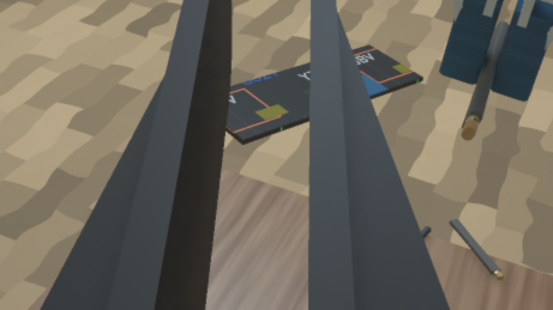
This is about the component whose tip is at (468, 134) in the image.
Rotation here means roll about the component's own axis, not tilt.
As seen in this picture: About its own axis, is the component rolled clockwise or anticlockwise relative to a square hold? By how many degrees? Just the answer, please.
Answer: clockwise, 13 degrees
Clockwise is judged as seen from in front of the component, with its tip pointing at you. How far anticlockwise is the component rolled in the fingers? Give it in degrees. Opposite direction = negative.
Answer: -13
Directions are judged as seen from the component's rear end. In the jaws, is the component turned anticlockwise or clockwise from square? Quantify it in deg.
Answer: anticlockwise, 13 degrees
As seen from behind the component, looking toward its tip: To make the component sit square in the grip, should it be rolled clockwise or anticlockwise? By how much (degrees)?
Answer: clockwise, 13 degrees
